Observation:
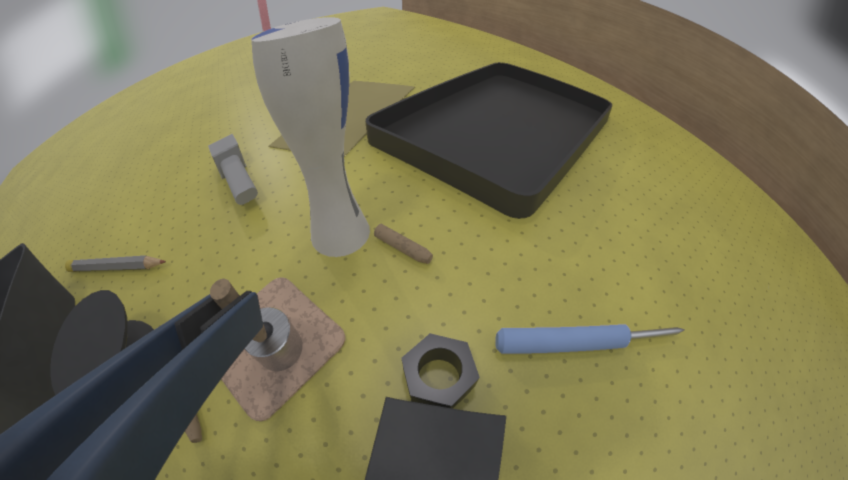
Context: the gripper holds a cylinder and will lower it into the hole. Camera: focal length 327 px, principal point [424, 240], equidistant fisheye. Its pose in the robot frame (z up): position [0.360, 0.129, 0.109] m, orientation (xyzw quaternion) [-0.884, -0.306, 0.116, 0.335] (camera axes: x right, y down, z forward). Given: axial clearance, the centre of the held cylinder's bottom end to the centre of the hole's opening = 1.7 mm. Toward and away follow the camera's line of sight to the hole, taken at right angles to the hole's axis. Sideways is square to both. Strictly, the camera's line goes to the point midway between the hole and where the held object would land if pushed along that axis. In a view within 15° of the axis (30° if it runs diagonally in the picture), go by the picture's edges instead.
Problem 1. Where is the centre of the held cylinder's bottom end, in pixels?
[260, 336]
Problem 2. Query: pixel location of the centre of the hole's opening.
[264, 330]
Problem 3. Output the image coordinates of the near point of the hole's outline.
[269, 337]
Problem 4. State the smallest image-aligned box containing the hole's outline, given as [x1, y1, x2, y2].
[254, 321, 273, 340]
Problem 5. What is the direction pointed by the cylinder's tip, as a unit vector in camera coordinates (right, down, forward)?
[0.00, 0.66, 0.75]
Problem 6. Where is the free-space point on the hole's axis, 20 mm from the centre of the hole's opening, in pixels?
[242, 304]
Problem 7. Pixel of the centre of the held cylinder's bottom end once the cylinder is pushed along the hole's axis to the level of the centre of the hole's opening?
[262, 338]
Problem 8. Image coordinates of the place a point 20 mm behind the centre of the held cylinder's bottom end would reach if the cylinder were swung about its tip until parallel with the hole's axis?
[237, 310]
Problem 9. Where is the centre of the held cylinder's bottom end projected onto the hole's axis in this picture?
[262, 328]
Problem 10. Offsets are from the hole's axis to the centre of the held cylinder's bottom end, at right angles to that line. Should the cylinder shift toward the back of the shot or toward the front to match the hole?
Toward the back
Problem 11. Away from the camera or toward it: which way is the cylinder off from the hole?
toward
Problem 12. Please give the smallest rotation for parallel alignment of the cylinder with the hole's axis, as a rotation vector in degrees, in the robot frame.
[0, 0, 0]
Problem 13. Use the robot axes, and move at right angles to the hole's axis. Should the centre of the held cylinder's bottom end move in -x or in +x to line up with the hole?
-x
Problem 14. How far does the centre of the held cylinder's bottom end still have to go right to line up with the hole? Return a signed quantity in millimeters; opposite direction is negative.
3
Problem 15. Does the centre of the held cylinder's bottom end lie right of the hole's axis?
no
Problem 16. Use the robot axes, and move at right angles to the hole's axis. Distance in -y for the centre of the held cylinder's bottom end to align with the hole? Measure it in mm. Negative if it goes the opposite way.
-2
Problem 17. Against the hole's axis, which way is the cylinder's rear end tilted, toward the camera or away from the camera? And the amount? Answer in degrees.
0°
